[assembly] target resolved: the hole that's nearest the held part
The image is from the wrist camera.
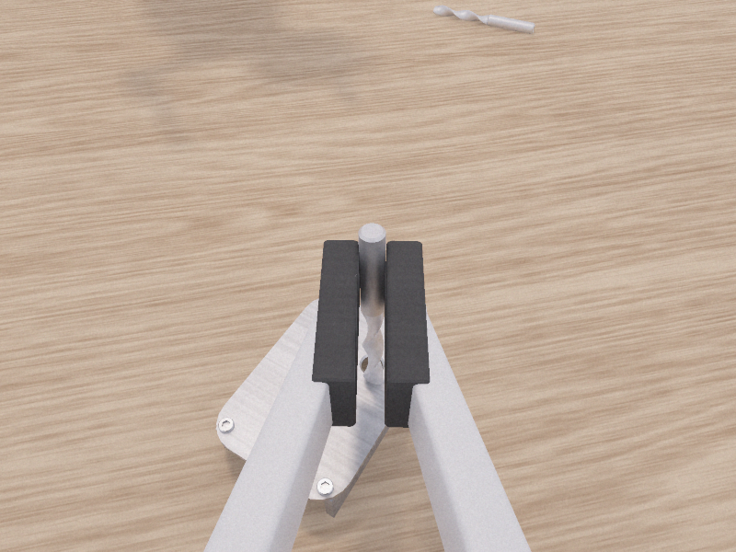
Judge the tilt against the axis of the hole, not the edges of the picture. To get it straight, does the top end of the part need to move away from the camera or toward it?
Toward

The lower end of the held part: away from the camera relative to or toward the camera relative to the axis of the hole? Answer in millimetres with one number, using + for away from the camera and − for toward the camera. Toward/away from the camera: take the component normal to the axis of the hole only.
-6

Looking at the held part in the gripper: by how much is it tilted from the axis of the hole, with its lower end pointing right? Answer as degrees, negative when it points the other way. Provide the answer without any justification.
+1
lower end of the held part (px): (373, 379)
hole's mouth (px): (372, 364)
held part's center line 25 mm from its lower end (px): (372, 335)
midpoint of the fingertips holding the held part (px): (372, 268)
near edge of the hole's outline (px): (371, 373)
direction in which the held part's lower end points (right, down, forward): [0.01, 0.67, 0.74]
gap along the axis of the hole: 0 mm
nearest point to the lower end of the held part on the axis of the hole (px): (372, 363)
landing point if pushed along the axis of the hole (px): (373, 380)
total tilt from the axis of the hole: 2°
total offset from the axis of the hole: 6 mm
